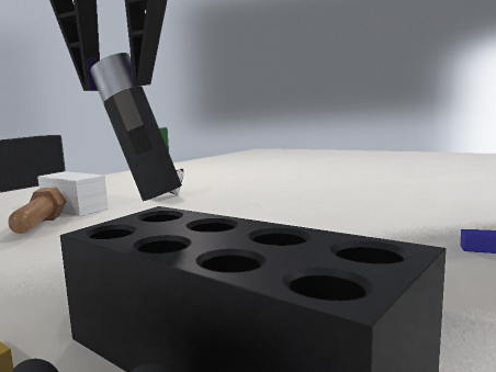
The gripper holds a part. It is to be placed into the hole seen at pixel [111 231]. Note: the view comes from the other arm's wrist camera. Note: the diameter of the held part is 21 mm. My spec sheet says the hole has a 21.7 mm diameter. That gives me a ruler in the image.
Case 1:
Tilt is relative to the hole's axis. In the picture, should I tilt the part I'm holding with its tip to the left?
Yes
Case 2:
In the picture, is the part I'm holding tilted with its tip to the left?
No
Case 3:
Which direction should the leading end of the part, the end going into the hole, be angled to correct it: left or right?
left
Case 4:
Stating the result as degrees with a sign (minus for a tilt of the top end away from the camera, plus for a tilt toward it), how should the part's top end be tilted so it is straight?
+10.4°
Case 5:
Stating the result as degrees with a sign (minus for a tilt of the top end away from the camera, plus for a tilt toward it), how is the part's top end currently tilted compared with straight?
-10.4°
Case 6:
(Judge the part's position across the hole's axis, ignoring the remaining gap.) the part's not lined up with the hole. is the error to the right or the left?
to the right
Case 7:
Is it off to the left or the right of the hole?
right
